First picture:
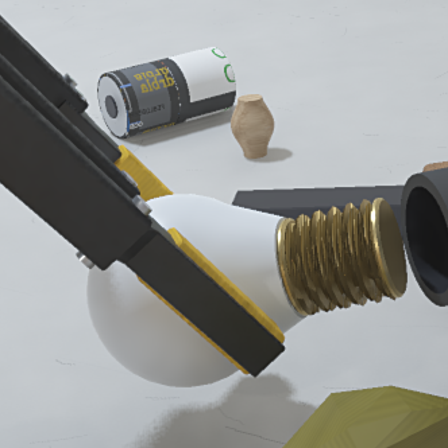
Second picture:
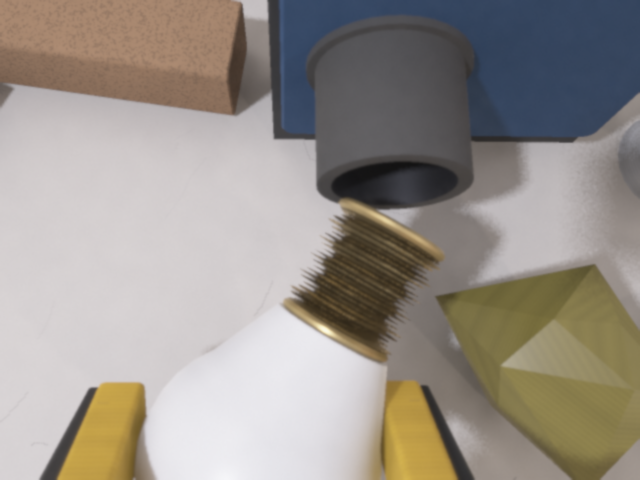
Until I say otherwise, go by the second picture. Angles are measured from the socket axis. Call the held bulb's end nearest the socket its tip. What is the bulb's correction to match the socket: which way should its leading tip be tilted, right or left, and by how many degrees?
Left, 32 degrees
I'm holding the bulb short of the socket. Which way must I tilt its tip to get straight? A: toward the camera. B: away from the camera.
B
